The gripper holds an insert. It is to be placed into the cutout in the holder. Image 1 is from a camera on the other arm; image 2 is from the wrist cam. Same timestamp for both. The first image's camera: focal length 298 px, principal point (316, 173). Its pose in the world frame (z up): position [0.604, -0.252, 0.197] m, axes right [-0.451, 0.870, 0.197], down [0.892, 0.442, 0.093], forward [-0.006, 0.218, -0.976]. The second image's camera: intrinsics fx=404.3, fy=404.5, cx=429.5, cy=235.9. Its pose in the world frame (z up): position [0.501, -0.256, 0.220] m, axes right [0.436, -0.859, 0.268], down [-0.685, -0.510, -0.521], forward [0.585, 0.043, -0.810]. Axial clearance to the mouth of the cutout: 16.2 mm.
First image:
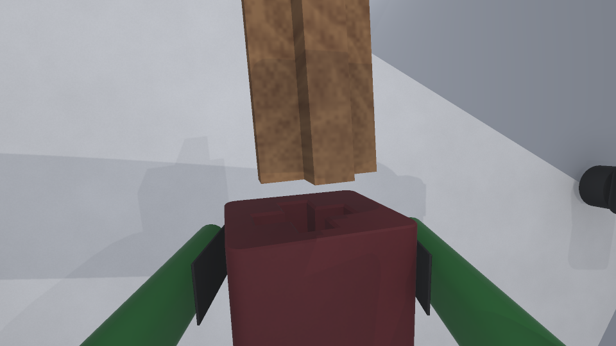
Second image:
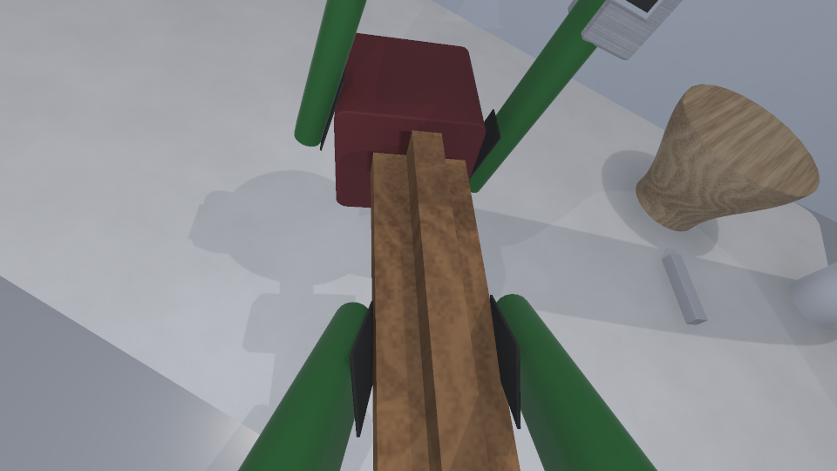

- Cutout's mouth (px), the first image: (303, 213)
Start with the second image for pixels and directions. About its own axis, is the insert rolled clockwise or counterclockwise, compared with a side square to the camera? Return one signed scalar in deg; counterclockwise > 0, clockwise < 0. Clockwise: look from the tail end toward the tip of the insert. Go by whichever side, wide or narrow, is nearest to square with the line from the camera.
-14.2
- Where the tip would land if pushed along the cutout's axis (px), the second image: (415, 136)
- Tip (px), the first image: (317, 175)
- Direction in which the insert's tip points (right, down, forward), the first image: [0.07, 0.99, 0.13]
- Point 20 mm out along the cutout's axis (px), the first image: (301, 157)
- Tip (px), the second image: (417, 166)
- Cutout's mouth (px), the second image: (411, 166)
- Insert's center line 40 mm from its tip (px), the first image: (307, 33)
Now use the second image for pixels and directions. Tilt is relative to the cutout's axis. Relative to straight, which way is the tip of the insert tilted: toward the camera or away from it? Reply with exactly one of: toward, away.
toward
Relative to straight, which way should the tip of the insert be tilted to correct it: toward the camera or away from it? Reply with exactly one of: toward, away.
away
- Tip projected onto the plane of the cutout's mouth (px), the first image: (318, 227)
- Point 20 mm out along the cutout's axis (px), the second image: (413, 202)
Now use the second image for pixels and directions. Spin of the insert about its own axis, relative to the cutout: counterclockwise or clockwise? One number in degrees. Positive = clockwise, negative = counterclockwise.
2.2
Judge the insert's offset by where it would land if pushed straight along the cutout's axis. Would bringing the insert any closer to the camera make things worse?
Yes
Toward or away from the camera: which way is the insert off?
Toward the camera
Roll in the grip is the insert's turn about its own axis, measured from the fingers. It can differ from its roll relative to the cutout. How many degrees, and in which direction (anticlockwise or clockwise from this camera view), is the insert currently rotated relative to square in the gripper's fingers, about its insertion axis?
13.4°, clockwise
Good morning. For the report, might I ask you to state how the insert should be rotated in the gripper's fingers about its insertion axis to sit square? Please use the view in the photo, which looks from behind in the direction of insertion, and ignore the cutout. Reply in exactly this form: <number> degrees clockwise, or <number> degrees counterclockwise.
13.4 degrees counterclockwise
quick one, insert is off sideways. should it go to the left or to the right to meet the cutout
to the left
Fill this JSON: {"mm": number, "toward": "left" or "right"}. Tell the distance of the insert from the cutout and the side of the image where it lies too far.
{"mm": 2.6, "toward": "right"}
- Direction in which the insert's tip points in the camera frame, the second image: [-0.09, -0.84, 0.53]
